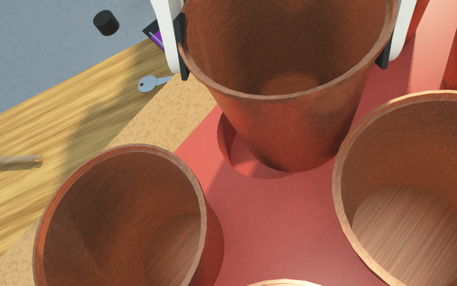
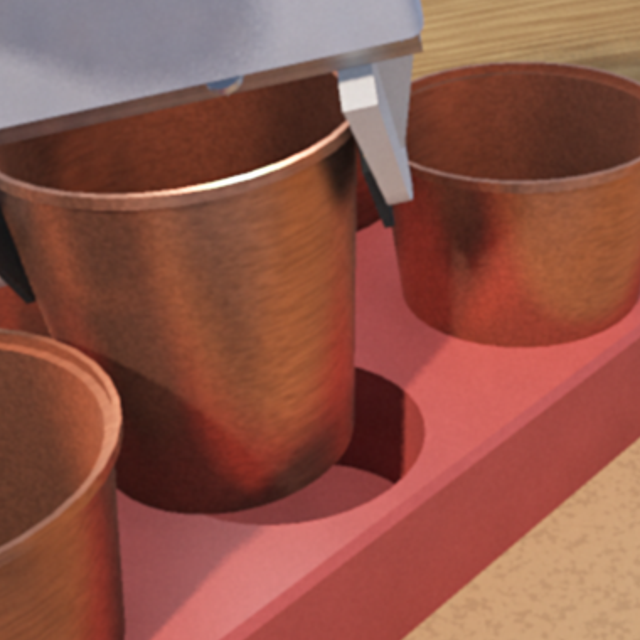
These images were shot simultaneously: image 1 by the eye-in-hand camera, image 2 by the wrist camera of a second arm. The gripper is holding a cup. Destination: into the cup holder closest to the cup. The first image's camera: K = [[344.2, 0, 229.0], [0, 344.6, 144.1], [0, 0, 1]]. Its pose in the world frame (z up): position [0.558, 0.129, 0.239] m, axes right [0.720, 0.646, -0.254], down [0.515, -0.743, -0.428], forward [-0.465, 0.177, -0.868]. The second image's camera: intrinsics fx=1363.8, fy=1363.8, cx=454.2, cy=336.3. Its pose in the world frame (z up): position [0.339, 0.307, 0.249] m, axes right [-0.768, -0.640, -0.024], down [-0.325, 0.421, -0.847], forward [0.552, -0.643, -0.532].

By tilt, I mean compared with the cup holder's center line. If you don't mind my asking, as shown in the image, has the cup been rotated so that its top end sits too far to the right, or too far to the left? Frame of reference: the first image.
Its top end sits 2° too far to the right.

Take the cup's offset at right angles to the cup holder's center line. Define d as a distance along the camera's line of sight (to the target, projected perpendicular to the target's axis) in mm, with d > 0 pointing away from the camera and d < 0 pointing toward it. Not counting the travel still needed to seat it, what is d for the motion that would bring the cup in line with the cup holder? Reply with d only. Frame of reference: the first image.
2

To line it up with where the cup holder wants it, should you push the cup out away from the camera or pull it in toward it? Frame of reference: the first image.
Push out

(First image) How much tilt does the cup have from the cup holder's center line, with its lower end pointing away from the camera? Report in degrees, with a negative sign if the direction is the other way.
-1
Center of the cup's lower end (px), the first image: (293, 124)
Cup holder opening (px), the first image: (269, 126)
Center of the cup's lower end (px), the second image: (228, 430)
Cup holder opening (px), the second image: (287, 435)
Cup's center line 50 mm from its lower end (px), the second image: (184, 186)
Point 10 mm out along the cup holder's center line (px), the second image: (282, 390)
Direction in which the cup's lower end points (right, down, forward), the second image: [0.05, 0.83, 0.56]
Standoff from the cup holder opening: 1 mm
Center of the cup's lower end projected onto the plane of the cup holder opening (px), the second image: (228, 435)
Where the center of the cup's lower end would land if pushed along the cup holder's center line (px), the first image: (294, 125)

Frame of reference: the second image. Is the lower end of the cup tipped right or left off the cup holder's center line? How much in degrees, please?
Right, 2 degrees

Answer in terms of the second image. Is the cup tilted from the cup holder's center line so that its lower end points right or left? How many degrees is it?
Right, 2 degrees
